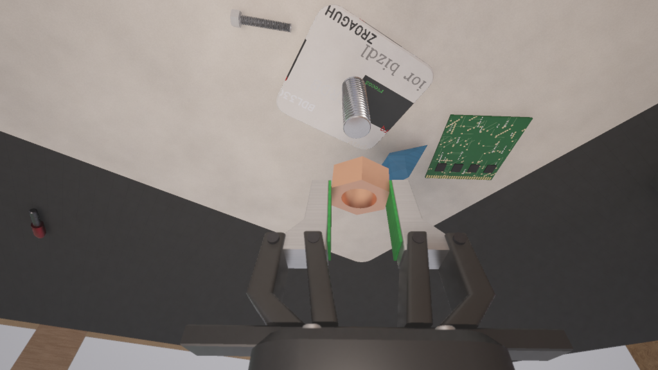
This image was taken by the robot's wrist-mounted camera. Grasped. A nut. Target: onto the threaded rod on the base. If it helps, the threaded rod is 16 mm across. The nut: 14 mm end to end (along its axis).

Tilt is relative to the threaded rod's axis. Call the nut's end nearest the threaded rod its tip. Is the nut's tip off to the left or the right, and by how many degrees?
The right, 5°

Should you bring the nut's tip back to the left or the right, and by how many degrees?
The left, 5°

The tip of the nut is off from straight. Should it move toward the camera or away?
away

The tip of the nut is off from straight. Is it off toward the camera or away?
toward

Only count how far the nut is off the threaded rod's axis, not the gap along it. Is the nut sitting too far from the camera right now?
Yes
